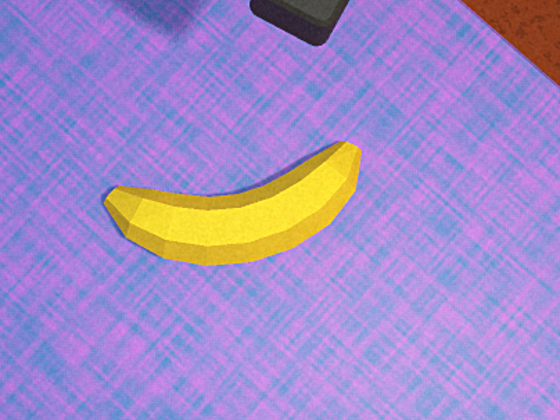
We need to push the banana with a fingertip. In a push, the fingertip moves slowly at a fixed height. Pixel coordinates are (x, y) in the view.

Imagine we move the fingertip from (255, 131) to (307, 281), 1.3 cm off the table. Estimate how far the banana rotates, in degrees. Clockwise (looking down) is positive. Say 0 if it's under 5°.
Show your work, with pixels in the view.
In the view, it goes mostly down.
The center of mass is at (241, 214).
The push's line passes right of the center of mass.
Pushing down, right of the center of mass, turns it clockwise.
Answer: 56
